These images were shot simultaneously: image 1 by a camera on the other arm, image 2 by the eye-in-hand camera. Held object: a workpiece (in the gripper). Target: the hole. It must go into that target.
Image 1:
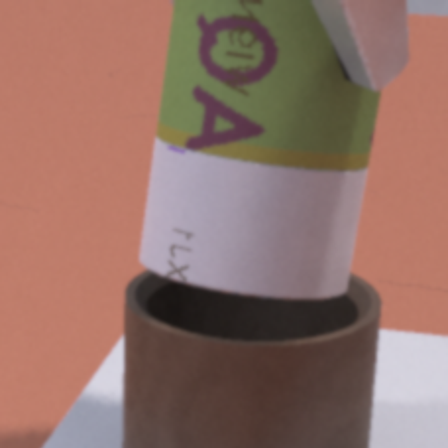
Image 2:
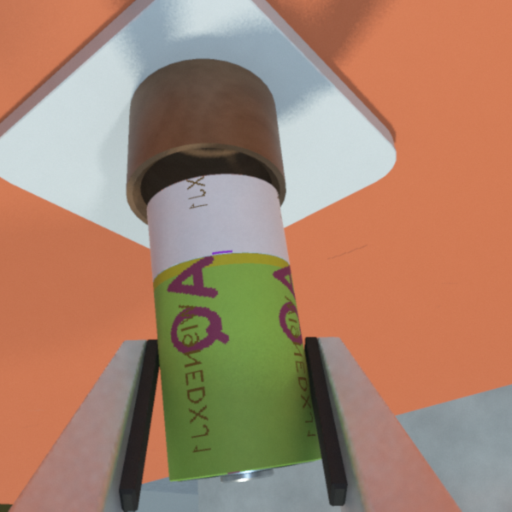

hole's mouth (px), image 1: (252, 296)
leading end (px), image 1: (242, 275)
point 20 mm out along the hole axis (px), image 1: (260, 137)
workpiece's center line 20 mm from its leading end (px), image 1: (268, 111)
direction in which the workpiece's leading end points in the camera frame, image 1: [-0.13, 0.93, 0.34]
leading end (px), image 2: (213, 204)
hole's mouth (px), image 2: (207, 196)
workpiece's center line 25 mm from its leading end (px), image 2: (228, 327)
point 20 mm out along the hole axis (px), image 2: (211, 284)
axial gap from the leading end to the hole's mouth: 2.5 mm
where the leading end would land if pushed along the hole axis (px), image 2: (212, 194)
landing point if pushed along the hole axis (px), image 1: (241, 294)
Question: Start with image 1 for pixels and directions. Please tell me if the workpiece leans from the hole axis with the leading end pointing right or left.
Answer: left
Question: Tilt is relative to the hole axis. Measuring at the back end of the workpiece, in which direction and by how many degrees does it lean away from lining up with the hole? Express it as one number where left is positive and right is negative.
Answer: -6°
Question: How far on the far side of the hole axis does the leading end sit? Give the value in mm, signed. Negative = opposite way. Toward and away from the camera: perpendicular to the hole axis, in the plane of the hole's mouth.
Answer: 0.3
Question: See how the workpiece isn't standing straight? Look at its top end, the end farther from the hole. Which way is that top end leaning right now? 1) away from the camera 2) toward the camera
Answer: 1
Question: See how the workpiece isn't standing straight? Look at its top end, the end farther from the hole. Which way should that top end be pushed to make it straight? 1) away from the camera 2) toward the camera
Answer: 2
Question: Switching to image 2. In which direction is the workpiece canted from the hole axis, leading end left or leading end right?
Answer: left
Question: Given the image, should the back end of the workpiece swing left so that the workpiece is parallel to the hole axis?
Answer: yes
